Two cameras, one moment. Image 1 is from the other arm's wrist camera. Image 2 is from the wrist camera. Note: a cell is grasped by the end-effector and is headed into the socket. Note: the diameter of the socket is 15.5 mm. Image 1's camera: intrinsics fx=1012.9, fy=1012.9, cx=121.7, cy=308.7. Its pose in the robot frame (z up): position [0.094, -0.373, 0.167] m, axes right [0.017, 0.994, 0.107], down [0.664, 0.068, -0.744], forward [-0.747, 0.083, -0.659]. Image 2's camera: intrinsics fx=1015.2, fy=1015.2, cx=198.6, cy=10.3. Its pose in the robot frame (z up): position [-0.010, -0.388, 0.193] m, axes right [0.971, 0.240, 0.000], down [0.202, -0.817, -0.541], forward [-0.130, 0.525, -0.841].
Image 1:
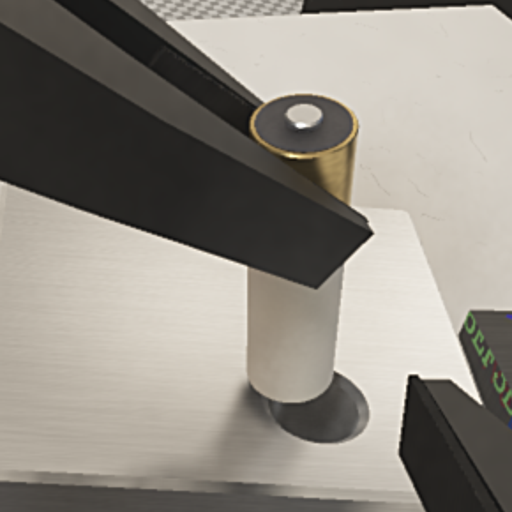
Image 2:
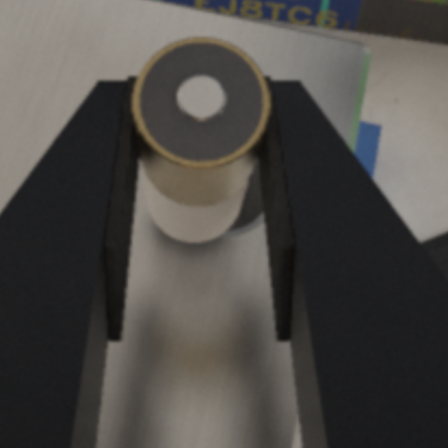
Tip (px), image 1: (289, 370)
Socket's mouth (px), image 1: (315, 402)
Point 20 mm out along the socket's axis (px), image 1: (345, 313)
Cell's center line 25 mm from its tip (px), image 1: (295, 261)
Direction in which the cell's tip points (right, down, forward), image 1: [0.08, 0.70, 0.71]
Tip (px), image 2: (194, 194)
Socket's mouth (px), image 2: (222, 180)
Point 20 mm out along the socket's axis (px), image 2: (225, 122)
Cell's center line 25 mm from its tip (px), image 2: (197, 155)
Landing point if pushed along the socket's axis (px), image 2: (194, 203)
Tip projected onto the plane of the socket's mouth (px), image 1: (284, 386)
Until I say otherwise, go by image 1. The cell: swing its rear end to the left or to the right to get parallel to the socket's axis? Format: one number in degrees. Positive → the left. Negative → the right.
-8.7
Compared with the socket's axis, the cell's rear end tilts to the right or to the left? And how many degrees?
Left, 8.7°
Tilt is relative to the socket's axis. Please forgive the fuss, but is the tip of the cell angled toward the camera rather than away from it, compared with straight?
No
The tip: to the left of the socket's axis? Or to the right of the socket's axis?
Left
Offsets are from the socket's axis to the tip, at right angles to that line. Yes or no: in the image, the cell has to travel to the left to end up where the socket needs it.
No
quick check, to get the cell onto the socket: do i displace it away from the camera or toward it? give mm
toward the camera, 1 mm
